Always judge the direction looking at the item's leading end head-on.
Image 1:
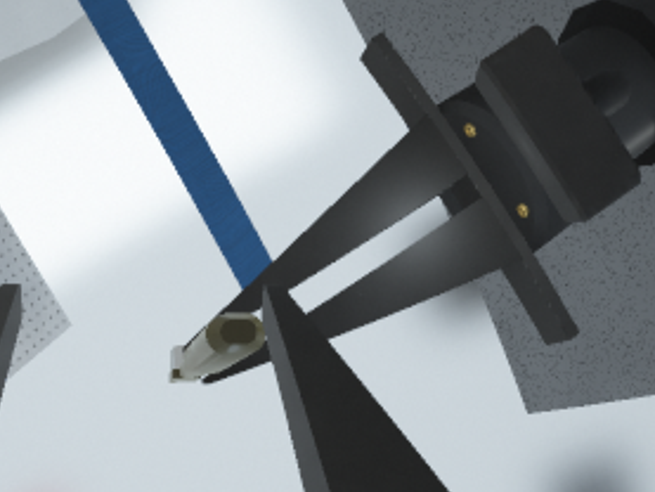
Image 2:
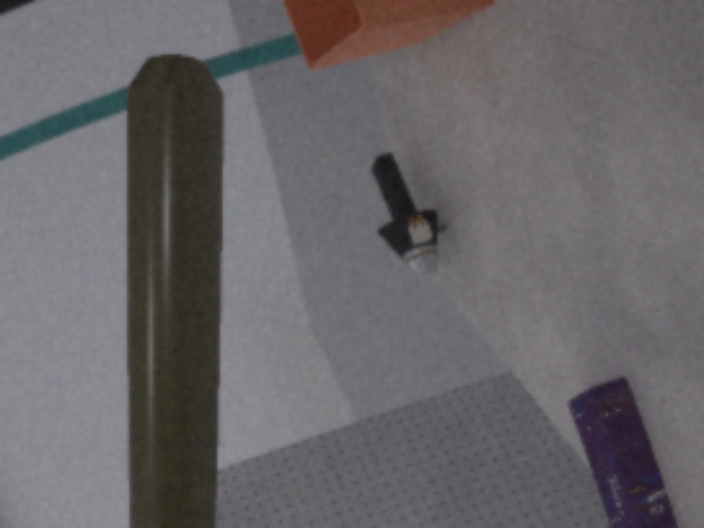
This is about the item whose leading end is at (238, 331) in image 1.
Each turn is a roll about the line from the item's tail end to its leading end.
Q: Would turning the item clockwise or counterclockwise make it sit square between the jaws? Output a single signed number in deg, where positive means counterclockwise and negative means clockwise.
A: +29.1
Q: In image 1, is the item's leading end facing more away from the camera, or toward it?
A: Toward
